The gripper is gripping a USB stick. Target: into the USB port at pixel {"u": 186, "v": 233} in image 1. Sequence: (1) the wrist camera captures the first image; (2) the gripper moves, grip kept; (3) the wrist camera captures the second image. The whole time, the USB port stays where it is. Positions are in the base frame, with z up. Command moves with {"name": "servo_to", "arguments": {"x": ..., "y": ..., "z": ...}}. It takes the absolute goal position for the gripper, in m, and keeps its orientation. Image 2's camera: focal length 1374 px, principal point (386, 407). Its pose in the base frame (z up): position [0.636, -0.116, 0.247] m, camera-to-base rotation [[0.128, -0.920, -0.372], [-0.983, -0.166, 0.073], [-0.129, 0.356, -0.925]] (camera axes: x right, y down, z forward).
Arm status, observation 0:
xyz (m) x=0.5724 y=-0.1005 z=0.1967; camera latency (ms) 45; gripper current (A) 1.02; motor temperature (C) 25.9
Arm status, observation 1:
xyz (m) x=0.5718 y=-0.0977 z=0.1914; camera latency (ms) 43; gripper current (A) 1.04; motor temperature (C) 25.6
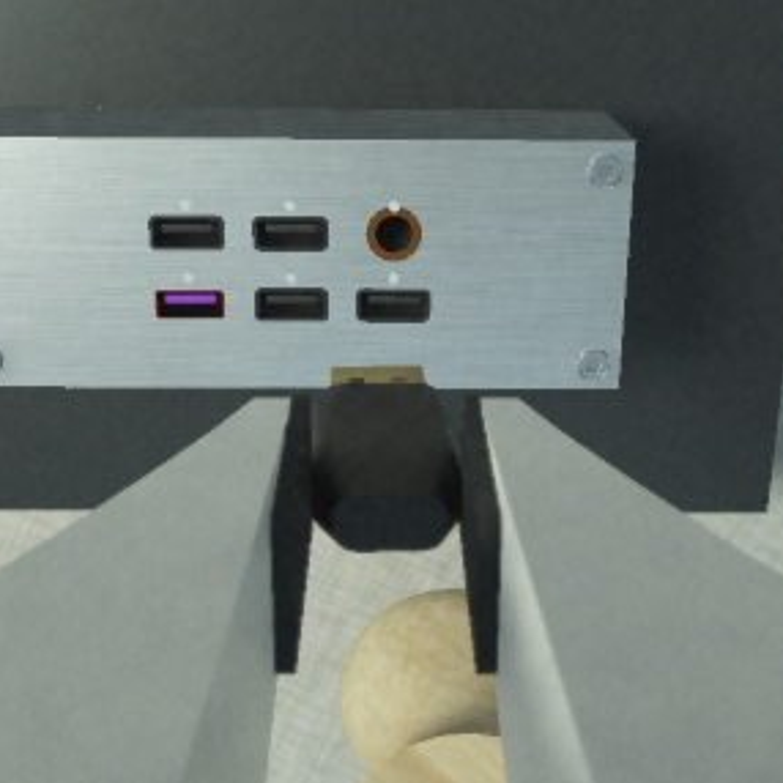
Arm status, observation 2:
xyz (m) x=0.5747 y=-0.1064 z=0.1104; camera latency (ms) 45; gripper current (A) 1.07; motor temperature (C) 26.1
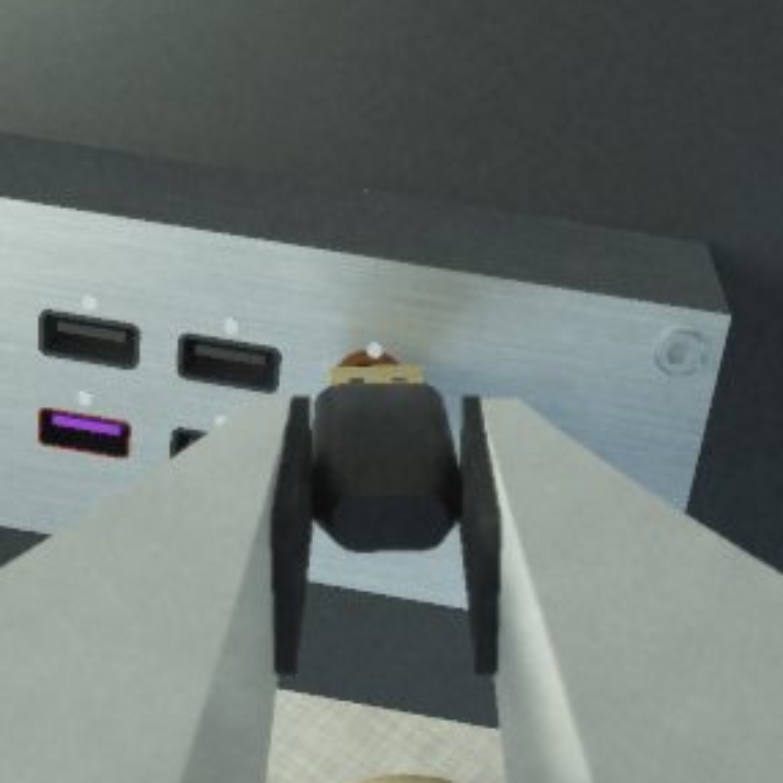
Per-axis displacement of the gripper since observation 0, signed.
x=0.0023 y=-0.0059 z=-0.0863
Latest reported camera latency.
45 ms
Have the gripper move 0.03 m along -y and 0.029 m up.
{"name": "servo_to", "arguments": {"x": 0.5747, "y": -0.1364, "z": 0.1394}}
